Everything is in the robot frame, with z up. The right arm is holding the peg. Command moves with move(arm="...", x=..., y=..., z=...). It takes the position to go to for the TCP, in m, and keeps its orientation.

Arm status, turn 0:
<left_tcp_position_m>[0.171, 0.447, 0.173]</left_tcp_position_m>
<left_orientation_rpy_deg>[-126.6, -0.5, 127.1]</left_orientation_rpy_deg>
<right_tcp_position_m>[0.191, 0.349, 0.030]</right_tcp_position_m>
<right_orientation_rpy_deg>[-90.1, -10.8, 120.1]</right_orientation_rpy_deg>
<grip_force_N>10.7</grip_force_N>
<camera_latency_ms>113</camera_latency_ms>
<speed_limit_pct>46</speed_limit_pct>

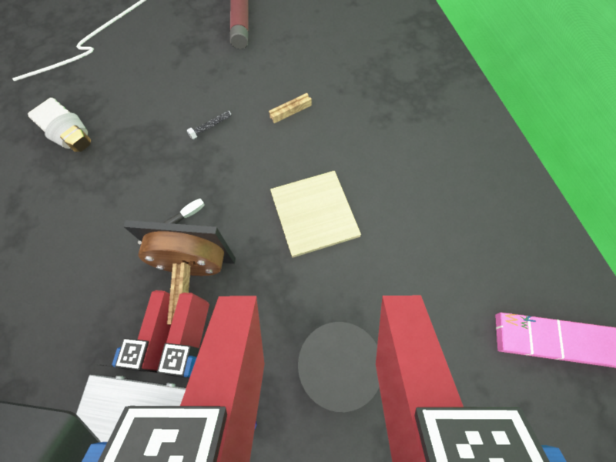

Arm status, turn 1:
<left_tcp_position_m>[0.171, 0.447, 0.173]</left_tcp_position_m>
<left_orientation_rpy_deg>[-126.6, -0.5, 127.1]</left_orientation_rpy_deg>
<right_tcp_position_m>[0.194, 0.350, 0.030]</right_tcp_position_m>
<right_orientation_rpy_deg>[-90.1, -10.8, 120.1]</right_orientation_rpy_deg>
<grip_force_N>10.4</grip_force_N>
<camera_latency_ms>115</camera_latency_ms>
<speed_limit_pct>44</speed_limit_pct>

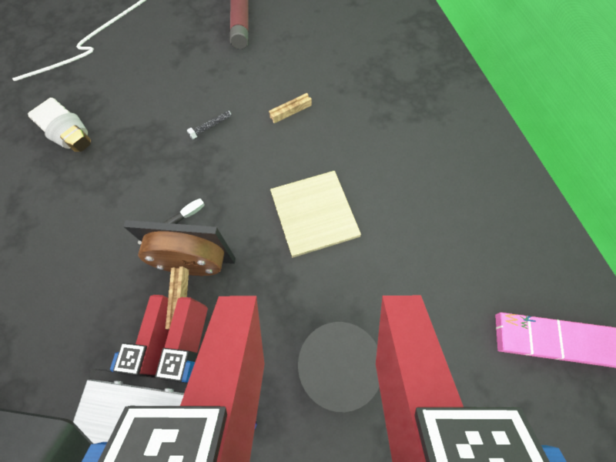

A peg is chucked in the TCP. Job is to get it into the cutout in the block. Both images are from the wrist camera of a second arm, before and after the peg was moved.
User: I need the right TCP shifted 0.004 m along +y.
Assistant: move(arm="right", x=0.194, y=0.354, z=0.030)
